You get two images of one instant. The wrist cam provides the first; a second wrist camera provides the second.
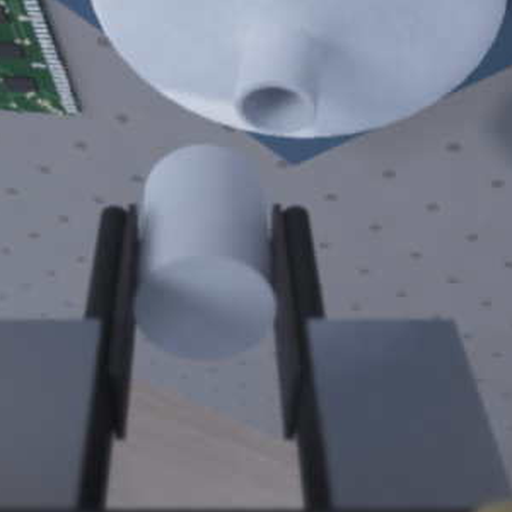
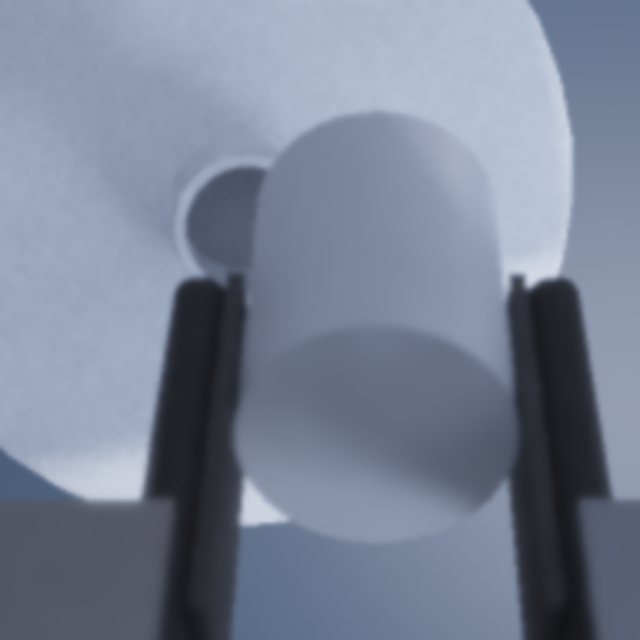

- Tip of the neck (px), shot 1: (275, 109)
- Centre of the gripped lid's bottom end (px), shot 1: (204, 195)
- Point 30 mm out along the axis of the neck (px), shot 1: (243, 327)
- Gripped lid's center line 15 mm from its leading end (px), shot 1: (204, 273)
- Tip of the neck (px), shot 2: (248, 229)
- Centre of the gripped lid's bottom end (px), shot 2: (376, 215)
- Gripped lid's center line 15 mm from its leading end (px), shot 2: (376, 366)
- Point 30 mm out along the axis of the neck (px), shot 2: (293, 326)
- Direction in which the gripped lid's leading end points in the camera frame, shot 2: [0.00, -0.65, 0.76]
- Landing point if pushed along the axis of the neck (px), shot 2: (349, 187)
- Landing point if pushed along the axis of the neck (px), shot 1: (219, 116)
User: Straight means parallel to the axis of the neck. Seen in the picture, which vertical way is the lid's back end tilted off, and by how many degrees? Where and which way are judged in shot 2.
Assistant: Down, 23.7°
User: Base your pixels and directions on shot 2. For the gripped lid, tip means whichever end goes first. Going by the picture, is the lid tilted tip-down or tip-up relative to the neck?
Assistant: tip-up
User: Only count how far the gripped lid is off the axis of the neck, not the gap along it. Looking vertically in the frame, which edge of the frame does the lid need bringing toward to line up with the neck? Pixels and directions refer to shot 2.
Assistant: The bottom edge
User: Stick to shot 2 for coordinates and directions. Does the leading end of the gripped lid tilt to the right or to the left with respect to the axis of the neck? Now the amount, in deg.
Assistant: Right, 8.0°
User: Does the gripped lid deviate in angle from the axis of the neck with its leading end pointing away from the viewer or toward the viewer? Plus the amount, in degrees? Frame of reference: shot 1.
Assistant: Away, 24.4°
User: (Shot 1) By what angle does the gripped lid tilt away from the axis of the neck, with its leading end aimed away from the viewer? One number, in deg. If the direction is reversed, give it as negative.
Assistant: 24.4
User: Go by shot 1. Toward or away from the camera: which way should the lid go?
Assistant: Toward the camera
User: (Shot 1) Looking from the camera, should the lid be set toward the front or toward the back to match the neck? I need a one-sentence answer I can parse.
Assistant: It should be set toward the front.
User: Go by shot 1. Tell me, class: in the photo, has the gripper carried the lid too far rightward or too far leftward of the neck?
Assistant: It has carried it too far leftward.
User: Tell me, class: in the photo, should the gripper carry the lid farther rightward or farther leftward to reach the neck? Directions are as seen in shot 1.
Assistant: It should carry it farther rightward.
